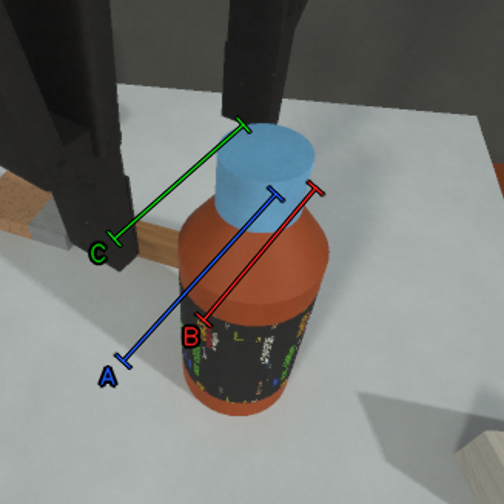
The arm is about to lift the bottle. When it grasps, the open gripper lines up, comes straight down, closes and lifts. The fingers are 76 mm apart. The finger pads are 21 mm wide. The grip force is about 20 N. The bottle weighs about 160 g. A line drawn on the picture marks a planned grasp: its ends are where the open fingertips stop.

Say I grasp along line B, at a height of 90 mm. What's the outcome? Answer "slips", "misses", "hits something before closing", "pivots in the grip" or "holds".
holds
